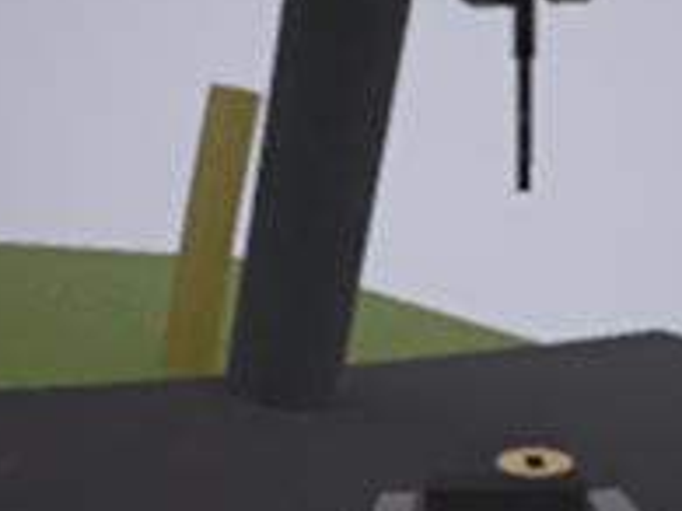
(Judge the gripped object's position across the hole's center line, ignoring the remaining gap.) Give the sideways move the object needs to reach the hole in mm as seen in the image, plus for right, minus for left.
+2.5 mm
